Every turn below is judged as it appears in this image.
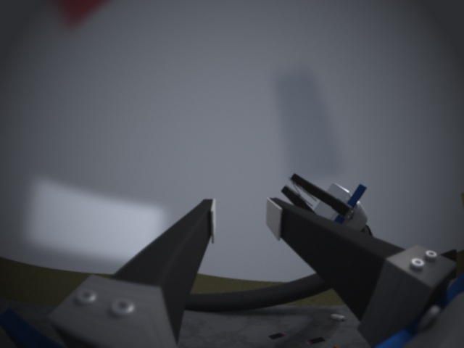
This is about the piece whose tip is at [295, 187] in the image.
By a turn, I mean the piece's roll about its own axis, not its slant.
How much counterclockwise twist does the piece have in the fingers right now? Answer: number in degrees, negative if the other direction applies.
-19
